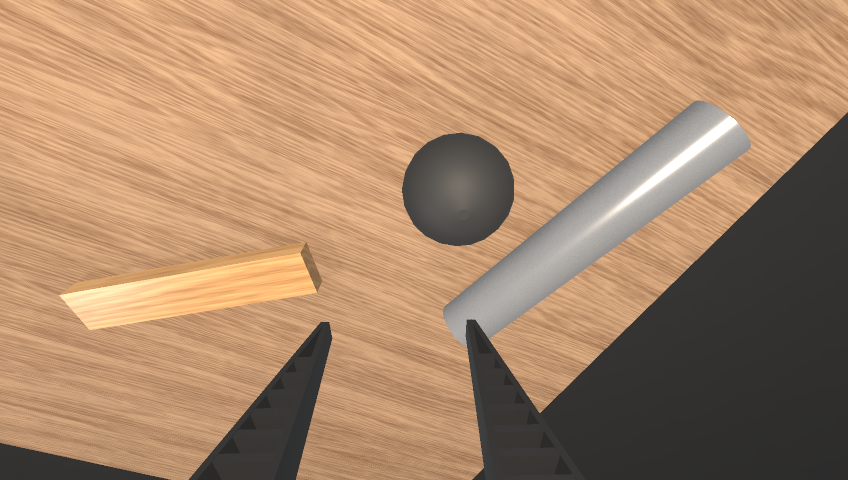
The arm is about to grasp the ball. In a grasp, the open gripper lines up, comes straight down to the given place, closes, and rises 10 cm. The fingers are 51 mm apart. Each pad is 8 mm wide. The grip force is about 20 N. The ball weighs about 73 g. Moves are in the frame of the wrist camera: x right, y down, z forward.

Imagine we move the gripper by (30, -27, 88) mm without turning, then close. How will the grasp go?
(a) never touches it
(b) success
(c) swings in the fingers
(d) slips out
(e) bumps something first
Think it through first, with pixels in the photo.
Open fingertips: (415, 251) and (497, 249)
Their height above the table: 28 mm
Way in: clear.
Between the pads: nothing. They close 6 mm to the side of it.
Answer: a

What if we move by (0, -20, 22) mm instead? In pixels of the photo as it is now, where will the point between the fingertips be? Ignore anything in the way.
(401, 271)

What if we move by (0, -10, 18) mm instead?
(401, 296)
